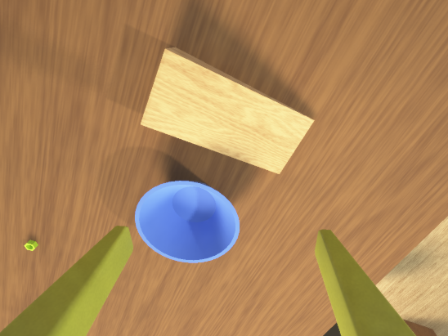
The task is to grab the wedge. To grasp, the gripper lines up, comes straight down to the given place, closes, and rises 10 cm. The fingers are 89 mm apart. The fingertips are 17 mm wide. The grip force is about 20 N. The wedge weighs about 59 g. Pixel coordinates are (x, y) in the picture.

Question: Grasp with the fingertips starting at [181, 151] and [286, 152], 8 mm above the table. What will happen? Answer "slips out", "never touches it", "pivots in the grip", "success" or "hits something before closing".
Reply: slips out
